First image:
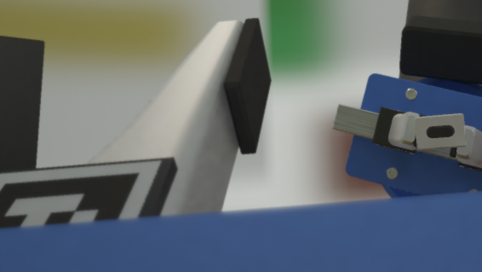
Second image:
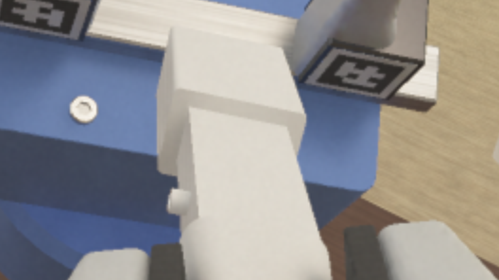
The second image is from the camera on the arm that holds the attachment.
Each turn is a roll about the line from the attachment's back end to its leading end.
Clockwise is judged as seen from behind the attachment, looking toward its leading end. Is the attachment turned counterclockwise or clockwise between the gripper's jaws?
Clockwise
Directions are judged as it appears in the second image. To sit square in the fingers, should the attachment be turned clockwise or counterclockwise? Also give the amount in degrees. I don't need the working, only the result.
19 degrees counterclockwise
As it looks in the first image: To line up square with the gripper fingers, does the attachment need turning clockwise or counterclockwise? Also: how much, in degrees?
19 degrees clockwise
